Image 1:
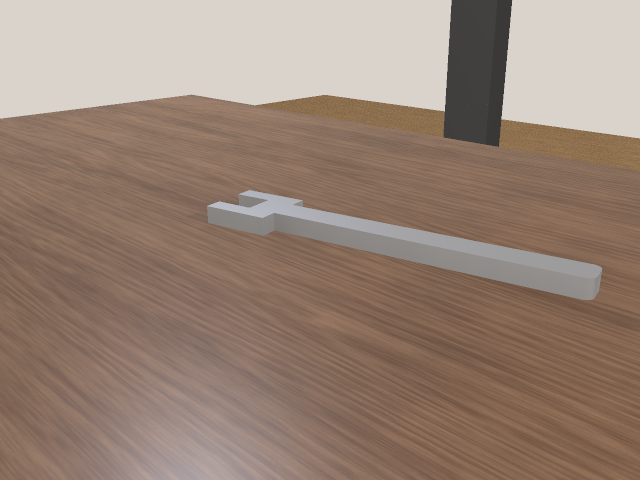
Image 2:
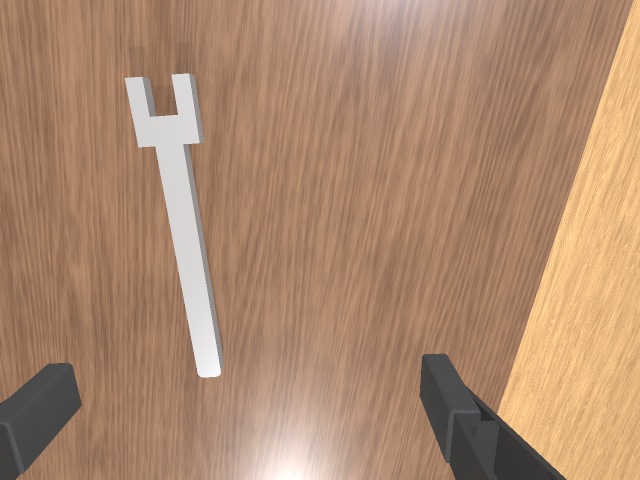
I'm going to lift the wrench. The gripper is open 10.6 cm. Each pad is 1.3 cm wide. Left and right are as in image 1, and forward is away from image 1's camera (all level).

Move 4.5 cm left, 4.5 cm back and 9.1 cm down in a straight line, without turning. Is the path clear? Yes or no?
Yes
